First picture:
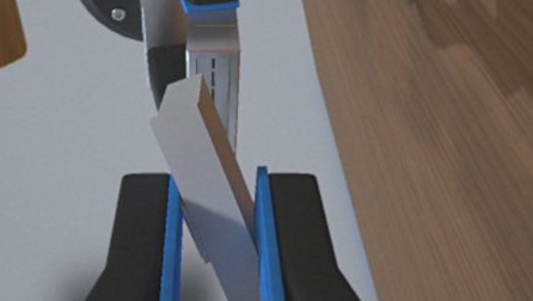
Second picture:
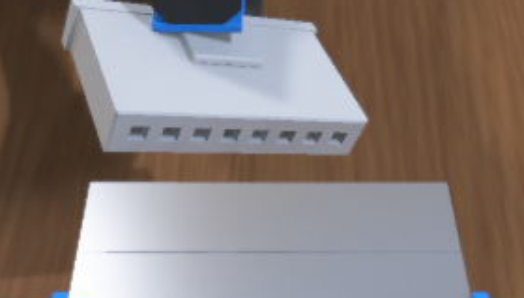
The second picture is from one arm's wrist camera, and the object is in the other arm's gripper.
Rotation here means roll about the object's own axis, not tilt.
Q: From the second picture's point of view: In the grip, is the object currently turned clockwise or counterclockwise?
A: clockwise
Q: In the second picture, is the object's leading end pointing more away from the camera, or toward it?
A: toward
